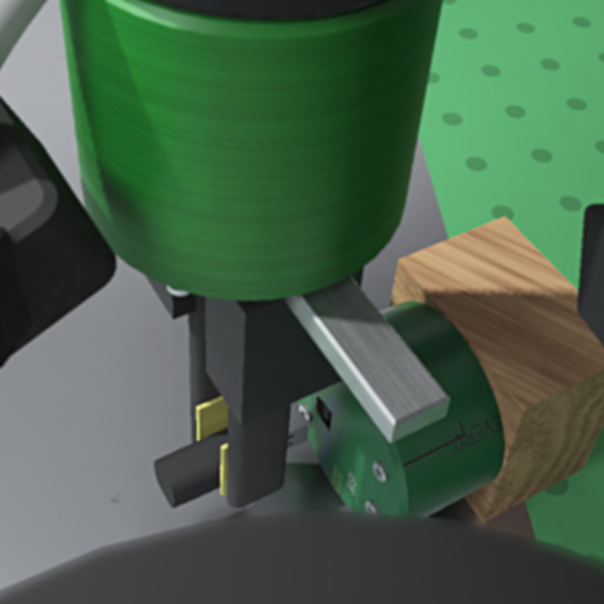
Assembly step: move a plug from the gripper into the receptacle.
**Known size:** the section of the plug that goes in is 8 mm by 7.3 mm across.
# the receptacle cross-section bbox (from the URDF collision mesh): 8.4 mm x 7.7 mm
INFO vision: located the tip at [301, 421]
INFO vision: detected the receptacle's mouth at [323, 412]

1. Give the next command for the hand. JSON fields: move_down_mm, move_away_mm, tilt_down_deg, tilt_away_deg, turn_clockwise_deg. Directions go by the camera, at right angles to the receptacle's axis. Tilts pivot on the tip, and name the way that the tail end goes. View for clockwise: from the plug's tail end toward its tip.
{"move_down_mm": 0.1, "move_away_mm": 0.1, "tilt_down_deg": 0, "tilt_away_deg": 0, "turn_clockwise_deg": 0}
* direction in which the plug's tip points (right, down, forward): [0.86, -0.33, 0.39]
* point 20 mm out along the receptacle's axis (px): [258, 442]
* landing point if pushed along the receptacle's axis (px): [323, 411]
